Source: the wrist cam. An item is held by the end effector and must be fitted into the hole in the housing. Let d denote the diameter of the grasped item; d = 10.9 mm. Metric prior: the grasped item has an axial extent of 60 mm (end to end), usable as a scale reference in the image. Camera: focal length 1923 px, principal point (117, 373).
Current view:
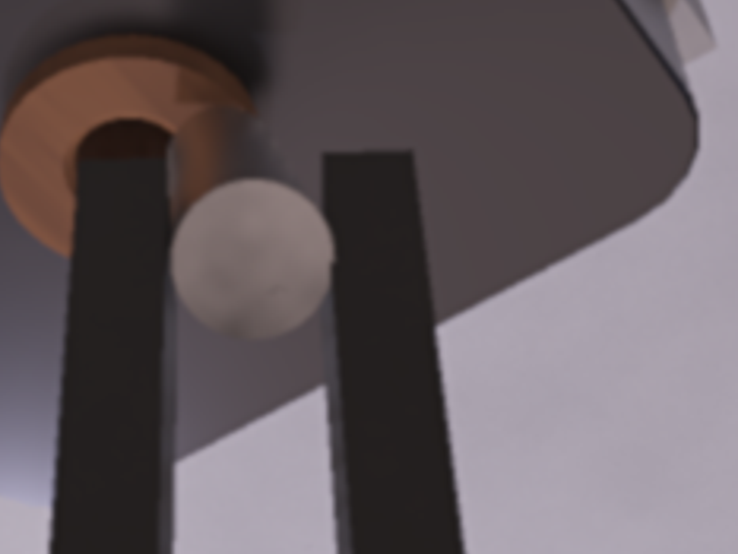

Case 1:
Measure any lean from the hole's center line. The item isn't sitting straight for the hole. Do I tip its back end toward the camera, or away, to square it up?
Away
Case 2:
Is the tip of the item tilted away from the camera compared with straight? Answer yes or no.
yes
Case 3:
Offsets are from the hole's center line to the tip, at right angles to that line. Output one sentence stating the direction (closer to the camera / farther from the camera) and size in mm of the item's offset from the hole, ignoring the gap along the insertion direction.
The item is 3 mm closer to the camera.
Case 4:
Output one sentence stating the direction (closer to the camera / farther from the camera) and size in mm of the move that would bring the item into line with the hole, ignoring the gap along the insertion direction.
Move it 3 mm farther from the camera.
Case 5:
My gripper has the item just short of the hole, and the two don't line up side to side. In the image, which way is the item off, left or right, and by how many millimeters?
Right, 9 mm
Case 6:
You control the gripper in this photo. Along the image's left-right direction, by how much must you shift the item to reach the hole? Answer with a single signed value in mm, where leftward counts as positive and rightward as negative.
+9 mm
